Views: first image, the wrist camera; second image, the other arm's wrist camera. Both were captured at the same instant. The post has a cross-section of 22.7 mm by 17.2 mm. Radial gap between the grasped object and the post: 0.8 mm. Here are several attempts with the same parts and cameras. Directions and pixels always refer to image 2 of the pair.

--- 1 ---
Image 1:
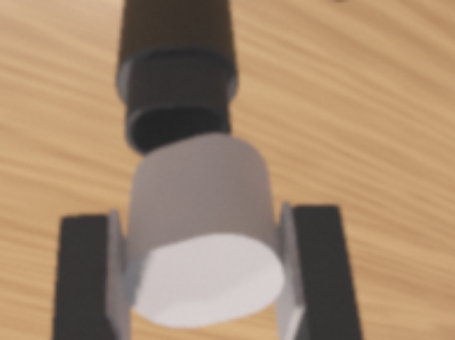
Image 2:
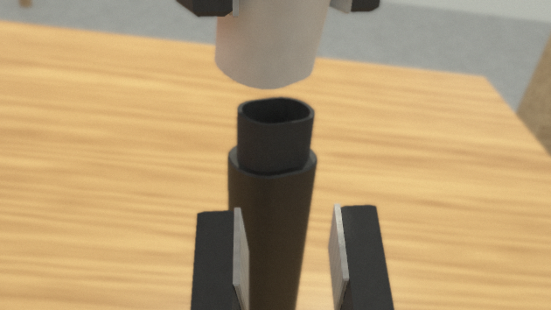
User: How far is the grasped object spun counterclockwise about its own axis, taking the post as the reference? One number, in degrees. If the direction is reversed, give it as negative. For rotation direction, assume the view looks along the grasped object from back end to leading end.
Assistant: 19

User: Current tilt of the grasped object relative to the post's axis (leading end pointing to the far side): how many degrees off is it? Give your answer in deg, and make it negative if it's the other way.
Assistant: 9

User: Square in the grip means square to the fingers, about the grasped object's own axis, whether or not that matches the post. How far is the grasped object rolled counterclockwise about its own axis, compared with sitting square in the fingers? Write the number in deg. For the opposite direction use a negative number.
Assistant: 20

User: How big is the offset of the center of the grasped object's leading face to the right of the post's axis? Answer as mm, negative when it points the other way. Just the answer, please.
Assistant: -3.9
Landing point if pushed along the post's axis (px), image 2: (262, 111)

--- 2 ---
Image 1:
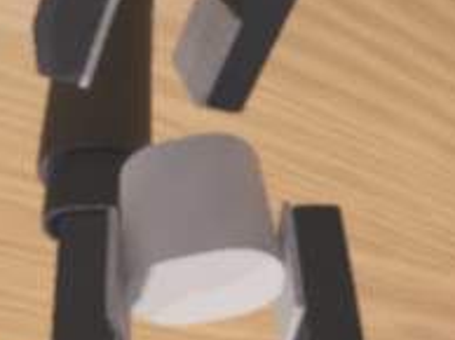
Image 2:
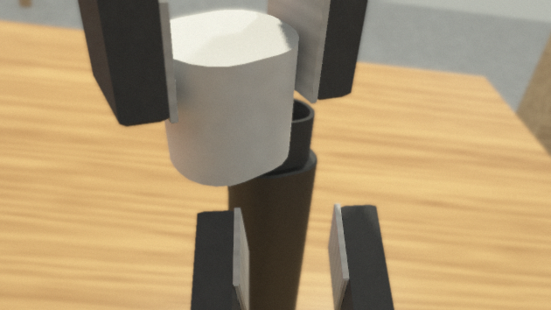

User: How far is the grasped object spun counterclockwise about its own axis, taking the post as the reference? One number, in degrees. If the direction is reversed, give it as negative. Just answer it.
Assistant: 10

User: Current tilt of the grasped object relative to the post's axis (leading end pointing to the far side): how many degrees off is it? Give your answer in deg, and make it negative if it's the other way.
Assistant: 7

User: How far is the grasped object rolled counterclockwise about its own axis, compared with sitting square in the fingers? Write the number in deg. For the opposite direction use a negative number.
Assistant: 10

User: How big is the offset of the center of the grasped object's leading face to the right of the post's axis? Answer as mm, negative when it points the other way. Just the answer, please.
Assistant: -11.1
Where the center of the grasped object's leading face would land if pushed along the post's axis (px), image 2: (231, 162)
